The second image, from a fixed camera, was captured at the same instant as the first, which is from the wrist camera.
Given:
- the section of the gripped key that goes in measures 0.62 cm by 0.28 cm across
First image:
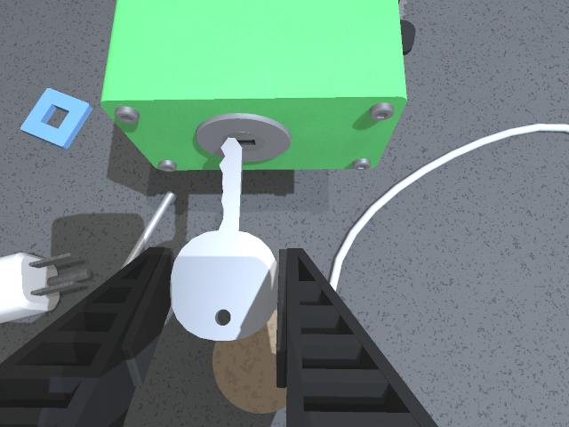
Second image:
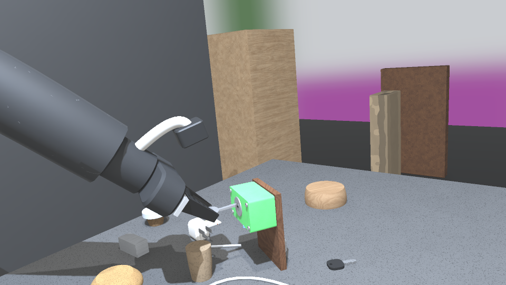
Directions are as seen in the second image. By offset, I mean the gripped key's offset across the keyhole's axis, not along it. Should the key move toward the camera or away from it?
toward
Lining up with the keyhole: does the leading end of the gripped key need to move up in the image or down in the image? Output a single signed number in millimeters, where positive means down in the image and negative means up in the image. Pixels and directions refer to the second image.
3.2
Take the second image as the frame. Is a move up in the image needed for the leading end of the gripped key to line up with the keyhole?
no
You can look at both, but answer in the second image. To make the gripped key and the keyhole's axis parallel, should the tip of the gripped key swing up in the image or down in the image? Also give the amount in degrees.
down, 3°
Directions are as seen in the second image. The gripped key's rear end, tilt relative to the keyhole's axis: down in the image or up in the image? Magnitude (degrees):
down, 3°
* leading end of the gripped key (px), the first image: (232, 139)
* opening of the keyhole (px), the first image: (243, 142)
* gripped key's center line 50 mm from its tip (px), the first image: (223, 322)
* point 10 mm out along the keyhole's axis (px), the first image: (242, 174)
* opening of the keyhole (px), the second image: (237, 206)
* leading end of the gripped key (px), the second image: (236, 204)
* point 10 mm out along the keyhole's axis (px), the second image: (230, 208)
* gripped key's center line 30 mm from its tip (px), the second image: (216, 210)
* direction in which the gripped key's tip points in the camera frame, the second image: [0.92, -0.22, 0.32]
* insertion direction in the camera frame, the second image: [0.93, -0.16, 0.34]
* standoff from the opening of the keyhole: 0.2 mm
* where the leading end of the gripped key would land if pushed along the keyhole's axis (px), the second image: (236, 204)
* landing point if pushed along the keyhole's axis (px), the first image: (232, 138)
